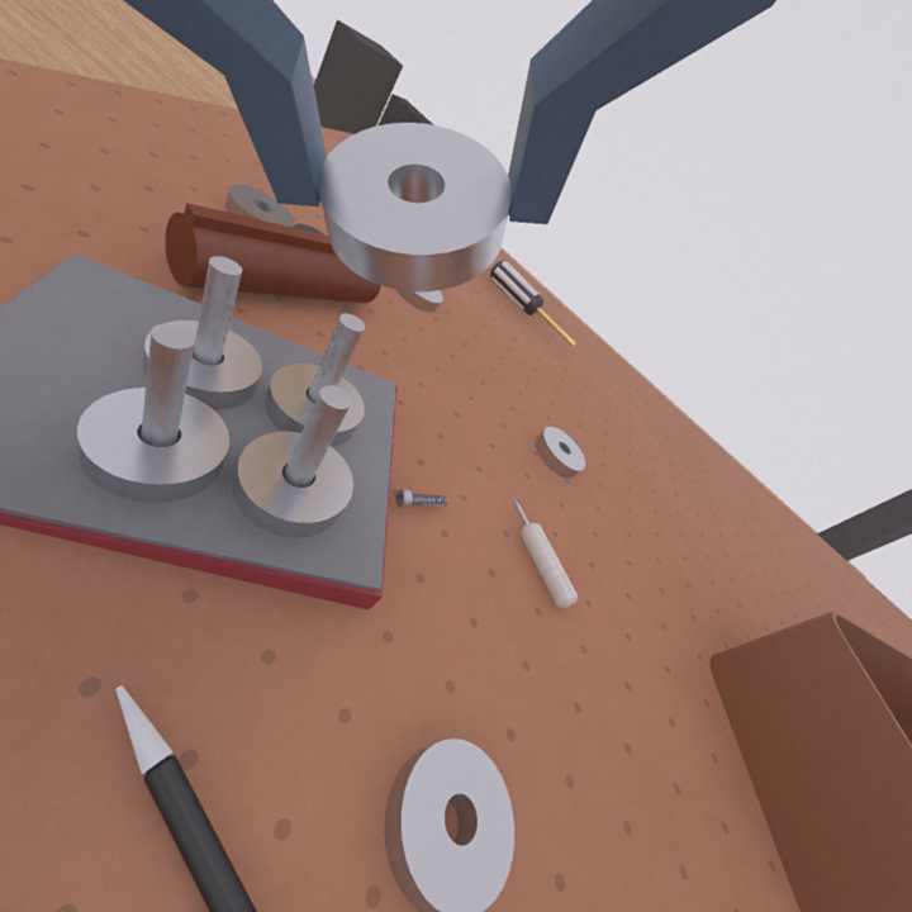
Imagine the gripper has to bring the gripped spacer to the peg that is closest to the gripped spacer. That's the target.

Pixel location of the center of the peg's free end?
[336, 397]

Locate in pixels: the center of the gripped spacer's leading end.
[416, 225]

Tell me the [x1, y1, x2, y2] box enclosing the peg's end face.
[320, 385, 351, 408]

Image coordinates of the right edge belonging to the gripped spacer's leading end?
[500, 248]

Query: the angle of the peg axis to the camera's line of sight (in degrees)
51

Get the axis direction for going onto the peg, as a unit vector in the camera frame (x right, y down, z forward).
[-0.49, 0.62, 0.61]

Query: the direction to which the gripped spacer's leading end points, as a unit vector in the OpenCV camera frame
[-0.08, 0.40, 0.91]

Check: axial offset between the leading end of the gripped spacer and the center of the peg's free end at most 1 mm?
No

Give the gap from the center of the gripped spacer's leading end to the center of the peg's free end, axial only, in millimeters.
50.8

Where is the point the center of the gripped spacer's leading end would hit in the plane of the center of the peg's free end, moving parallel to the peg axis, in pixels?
[336, 394]

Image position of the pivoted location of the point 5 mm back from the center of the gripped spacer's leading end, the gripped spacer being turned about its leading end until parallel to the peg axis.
[427, 202]

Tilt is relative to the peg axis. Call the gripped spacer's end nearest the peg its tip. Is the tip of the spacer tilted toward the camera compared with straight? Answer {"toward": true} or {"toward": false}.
{"toward": false}

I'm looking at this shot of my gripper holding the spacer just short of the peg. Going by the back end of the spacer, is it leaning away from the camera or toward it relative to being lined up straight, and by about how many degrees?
Toward the camera, 26°

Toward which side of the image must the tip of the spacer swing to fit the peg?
Left

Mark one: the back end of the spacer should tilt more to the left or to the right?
right

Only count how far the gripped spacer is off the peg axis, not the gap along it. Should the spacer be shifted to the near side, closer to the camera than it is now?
Yes

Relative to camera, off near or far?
Far
